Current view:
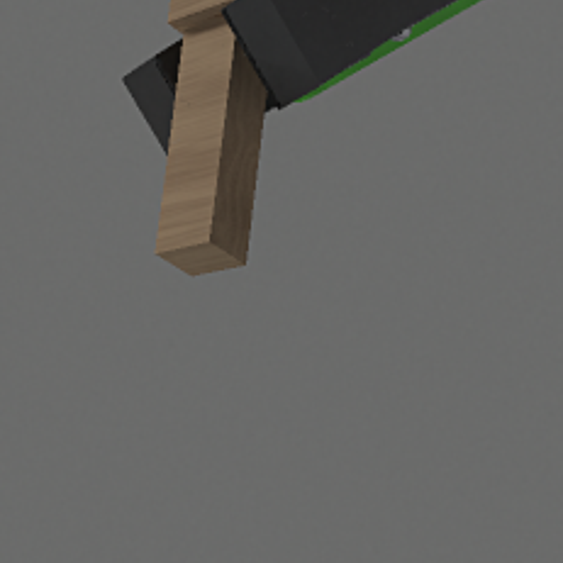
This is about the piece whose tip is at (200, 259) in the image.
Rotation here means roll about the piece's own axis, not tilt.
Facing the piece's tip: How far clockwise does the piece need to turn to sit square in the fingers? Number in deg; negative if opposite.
-16
